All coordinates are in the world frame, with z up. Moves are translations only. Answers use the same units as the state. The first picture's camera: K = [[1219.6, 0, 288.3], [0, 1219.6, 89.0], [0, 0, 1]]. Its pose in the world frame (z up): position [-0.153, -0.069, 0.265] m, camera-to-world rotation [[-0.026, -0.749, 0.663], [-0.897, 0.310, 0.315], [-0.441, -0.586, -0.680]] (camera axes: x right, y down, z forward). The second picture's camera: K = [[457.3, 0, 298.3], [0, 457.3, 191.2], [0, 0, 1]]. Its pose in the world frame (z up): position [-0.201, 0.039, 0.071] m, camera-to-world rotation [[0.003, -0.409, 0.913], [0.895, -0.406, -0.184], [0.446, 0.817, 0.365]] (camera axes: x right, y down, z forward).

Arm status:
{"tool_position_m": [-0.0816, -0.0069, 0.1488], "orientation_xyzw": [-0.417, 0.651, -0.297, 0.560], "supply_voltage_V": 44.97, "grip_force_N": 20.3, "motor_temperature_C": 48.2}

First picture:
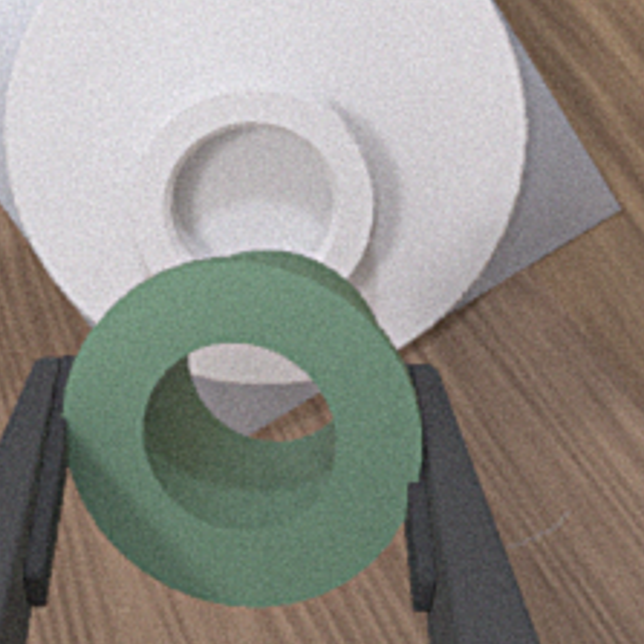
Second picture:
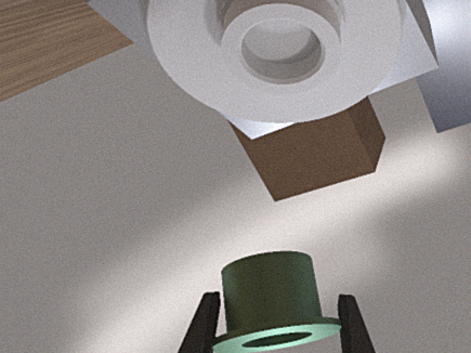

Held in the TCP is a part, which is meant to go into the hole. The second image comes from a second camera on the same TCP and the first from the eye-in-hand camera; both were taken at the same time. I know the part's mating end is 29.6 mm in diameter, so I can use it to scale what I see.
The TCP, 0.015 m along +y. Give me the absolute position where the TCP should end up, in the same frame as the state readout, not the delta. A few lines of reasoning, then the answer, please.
Now at [-0.0816, -0.0069, 0.1488]
Move by [0.0000, 0.0150, 0.0000]
x: -0.0816 + 0.0000 = -0.0816
y: -0.0069 + 0.0150 = 0.0081
z: 0.1488 + 0.0000 = 0.1488
=> [-0.0816, 0.0081, 0.1488]
